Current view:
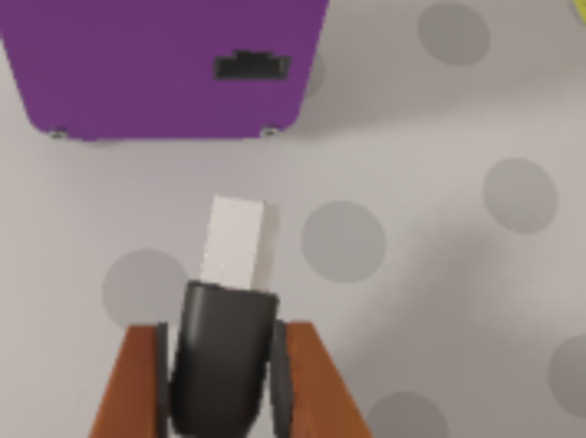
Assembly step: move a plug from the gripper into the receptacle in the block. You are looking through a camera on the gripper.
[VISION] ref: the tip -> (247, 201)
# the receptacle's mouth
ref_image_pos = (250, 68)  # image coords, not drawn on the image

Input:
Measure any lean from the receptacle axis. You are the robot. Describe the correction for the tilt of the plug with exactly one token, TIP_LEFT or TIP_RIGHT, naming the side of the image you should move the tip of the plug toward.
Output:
TIP_LEFT
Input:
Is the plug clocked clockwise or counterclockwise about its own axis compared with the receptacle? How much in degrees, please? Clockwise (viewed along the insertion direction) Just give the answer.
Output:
0 degrees
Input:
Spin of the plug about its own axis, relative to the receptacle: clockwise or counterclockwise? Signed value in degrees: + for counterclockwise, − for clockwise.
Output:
0
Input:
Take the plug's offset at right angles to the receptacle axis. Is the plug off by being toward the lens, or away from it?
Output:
Toward the lens, 2.8 mm.
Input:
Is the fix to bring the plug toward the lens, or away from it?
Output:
Away from the lens, 2.8 mm.
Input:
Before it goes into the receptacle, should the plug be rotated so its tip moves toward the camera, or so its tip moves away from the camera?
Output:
It should be rotated so its tip moves away from the camera.
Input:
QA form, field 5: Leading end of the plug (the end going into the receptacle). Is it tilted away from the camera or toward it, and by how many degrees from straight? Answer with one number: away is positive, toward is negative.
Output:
-18°
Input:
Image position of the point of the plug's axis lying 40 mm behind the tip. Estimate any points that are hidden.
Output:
(209, 428)
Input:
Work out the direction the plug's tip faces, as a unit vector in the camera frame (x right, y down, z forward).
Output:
[0.16, -0.99, 0.01]
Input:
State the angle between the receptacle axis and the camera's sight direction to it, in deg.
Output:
61 degrees
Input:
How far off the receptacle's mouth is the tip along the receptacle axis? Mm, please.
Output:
27.5 mm
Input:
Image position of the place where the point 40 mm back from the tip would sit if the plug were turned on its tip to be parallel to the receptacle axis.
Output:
(256, 434)
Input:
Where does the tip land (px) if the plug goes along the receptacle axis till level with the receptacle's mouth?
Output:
(242, 61)
